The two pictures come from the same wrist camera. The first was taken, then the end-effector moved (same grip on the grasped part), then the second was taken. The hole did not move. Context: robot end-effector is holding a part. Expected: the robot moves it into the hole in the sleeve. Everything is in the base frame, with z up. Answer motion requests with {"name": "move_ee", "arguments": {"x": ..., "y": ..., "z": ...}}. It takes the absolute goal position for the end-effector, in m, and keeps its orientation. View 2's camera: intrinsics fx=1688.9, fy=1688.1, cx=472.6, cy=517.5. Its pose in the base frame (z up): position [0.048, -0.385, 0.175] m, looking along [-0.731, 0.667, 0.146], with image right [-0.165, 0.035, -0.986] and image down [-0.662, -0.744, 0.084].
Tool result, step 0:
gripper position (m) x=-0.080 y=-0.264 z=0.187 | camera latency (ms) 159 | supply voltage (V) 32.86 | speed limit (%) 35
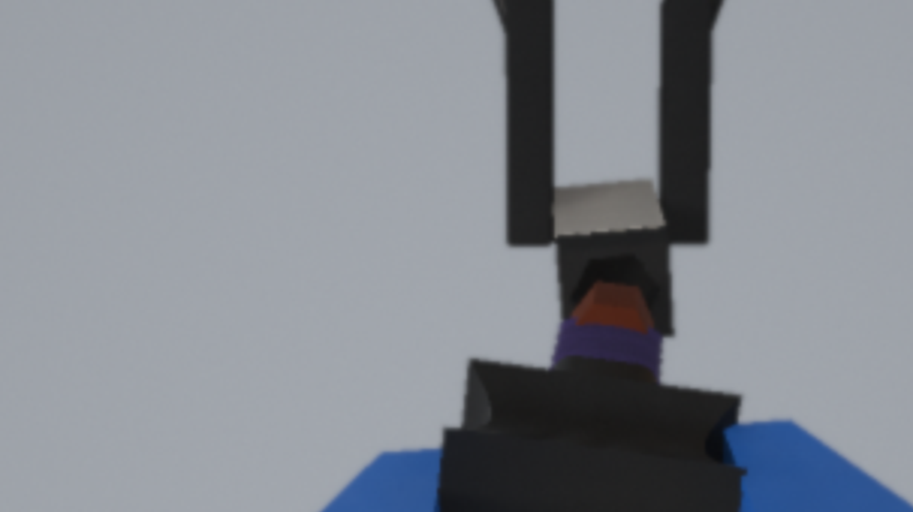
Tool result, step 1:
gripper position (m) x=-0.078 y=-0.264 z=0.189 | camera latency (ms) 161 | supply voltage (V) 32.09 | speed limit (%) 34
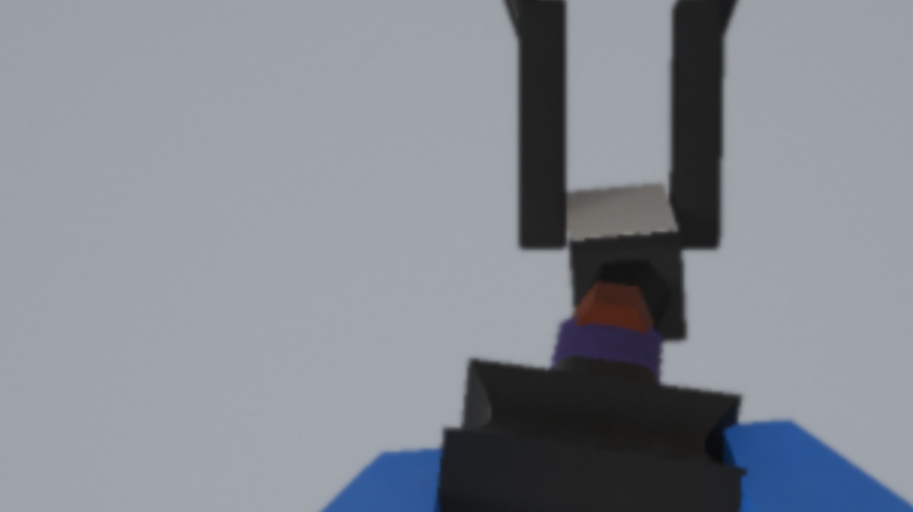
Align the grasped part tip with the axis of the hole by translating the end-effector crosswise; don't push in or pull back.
{"name": "move_ee", "arguments": {"x": -0.078, "y": -0.264, "z": 0.187}}
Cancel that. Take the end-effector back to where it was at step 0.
{"name": "move_ee", "arguments": {"x": -0.080, "y": -0.264, "z": 0.187}}
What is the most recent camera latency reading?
161 ms
